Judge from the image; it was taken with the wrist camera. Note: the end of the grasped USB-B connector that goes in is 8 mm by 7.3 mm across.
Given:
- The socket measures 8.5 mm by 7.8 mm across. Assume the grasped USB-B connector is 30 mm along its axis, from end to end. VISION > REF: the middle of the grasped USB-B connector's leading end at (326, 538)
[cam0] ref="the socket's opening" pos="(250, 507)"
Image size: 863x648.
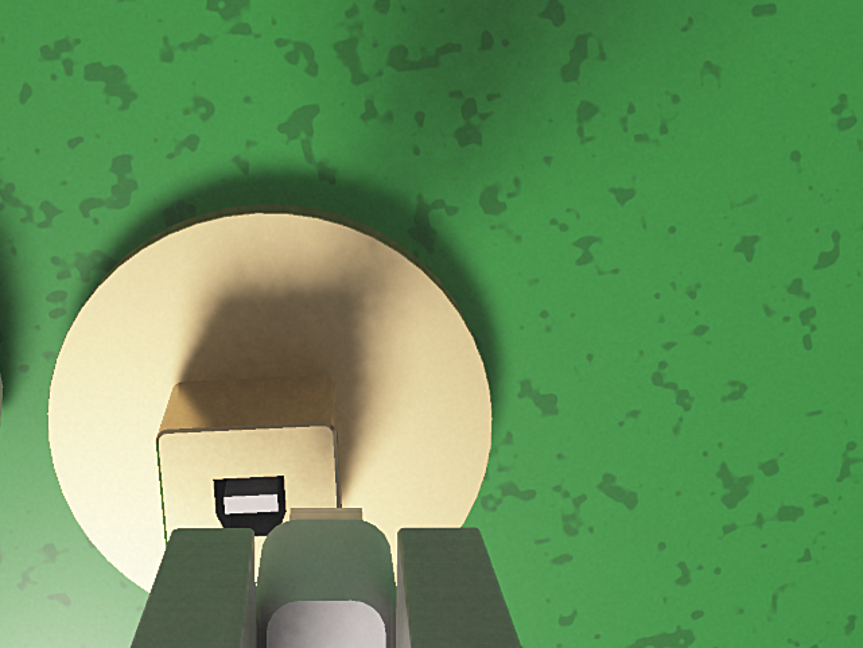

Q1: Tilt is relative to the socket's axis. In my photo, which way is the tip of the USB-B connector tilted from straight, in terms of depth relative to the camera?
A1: Away from the camera

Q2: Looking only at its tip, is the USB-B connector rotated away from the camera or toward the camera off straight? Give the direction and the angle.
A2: Away from the camera, 8°

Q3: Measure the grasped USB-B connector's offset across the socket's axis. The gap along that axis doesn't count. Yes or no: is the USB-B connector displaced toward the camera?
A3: Yes

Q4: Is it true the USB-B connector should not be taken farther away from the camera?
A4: No

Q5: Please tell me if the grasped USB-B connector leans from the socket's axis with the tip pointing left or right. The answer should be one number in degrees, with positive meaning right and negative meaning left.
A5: 1
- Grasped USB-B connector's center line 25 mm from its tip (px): (326, 633)
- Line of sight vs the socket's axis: 27°
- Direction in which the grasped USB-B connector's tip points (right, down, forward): [-0.01, -0.11, 0.99]
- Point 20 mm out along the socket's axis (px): (239, 594)

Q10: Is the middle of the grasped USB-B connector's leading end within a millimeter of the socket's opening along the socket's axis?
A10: No
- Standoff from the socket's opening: 9.8 mm
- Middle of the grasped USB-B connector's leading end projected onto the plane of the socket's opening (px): (326, 499)
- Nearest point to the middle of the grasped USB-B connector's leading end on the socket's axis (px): (245, 547)
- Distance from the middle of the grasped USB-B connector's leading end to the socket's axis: 9.1 mm
